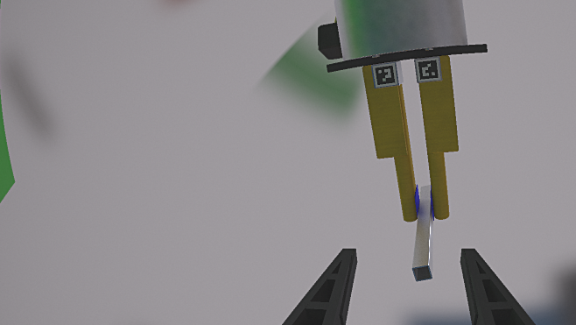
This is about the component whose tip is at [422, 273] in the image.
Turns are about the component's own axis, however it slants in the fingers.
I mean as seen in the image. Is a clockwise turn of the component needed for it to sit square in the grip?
Yes
